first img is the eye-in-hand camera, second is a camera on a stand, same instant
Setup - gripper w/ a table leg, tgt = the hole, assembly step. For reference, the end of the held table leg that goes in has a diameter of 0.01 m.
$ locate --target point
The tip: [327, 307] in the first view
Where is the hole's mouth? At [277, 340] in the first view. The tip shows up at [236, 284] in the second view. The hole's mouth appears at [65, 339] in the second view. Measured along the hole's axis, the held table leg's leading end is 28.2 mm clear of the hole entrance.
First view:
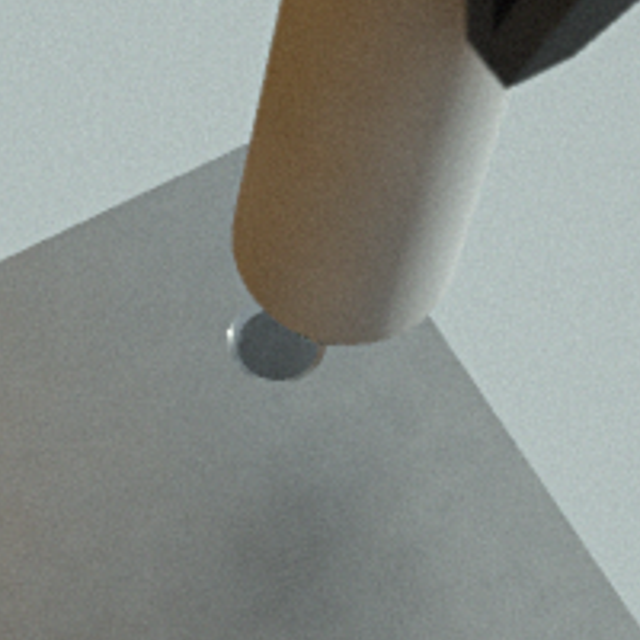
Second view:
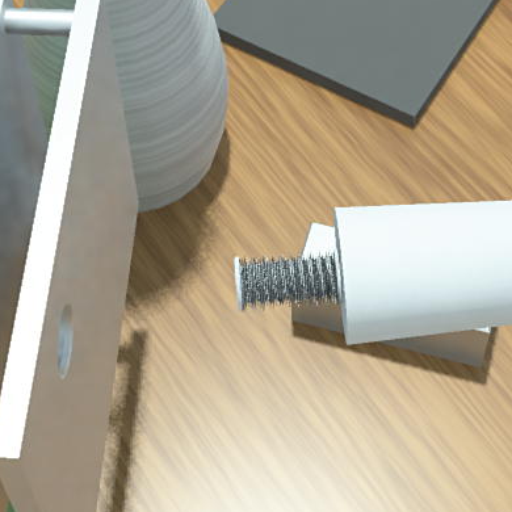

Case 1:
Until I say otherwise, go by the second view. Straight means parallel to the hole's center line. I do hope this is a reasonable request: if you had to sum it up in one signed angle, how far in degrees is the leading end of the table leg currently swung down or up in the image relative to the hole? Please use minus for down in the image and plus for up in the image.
-8°
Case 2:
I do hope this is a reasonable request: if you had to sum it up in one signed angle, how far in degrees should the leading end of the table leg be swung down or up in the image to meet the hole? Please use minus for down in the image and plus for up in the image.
+8°
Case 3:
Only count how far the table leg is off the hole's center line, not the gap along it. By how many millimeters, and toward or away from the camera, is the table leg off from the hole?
5.4 mm away from the camera.
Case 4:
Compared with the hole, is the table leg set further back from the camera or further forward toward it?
Further back
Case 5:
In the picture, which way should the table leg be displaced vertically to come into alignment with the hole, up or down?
Down
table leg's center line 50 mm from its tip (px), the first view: [388, 76]
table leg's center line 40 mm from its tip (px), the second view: [469, 265]
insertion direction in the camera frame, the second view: [-1.00, -0.04, 0.09]
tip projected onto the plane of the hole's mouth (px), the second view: [75, 275]
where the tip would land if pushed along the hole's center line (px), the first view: [326, 412]
